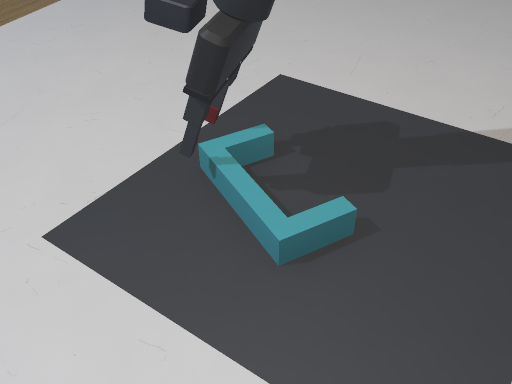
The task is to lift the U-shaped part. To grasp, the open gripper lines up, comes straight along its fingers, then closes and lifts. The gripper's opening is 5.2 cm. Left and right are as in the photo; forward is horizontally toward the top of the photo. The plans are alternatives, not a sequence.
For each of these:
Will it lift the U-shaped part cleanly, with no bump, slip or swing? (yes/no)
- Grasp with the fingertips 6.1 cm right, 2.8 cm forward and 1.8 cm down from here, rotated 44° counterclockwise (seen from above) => yes
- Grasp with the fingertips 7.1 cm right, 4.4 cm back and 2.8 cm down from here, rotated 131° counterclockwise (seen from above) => no
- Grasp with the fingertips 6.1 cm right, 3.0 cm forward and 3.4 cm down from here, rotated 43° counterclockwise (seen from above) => yes
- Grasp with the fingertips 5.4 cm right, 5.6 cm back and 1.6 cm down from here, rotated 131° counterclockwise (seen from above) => yes
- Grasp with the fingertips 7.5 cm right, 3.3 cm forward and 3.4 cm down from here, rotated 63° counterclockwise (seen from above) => no
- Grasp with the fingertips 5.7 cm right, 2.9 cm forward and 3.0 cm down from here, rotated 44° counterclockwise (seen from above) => yes
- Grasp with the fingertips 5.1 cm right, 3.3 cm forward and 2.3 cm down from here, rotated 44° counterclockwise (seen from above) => yes
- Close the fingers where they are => no
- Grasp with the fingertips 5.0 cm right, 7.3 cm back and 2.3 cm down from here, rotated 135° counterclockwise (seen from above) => yes
